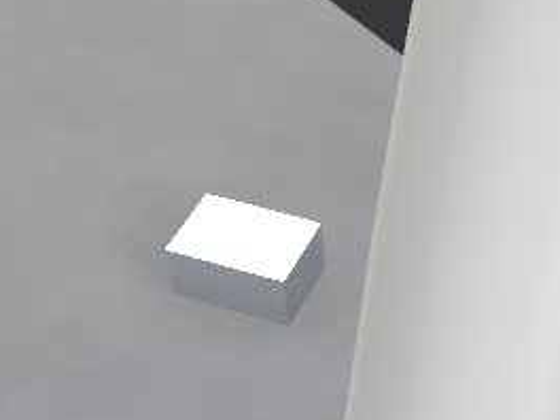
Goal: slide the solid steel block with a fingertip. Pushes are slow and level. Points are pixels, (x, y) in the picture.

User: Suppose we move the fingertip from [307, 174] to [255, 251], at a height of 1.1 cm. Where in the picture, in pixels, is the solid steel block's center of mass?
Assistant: [247, 258]

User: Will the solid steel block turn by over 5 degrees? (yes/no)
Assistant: no
